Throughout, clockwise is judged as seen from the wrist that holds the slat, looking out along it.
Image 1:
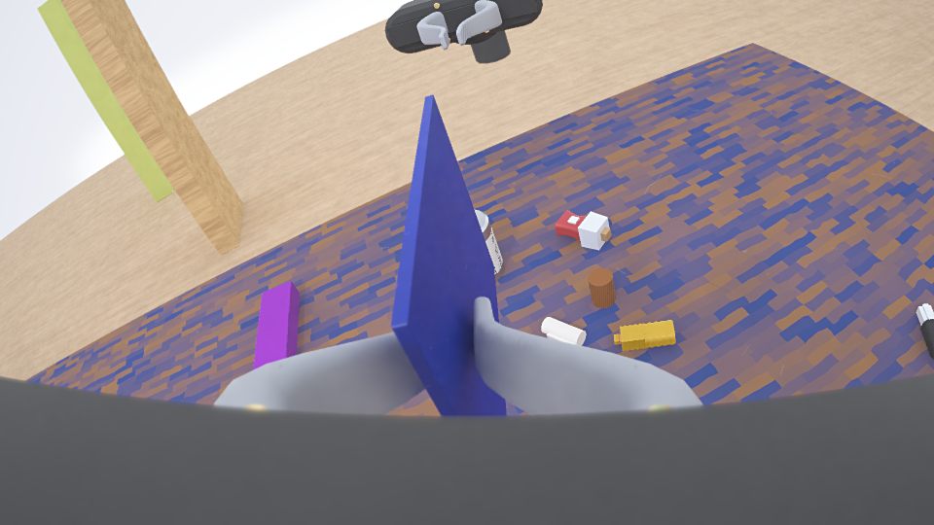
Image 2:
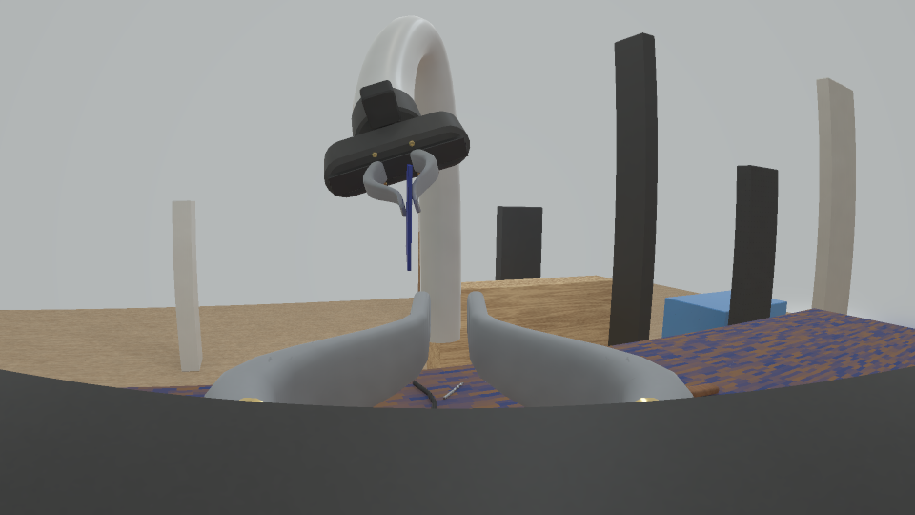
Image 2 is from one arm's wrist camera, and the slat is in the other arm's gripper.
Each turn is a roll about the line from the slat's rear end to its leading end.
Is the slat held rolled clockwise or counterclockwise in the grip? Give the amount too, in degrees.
18° counterclockwise
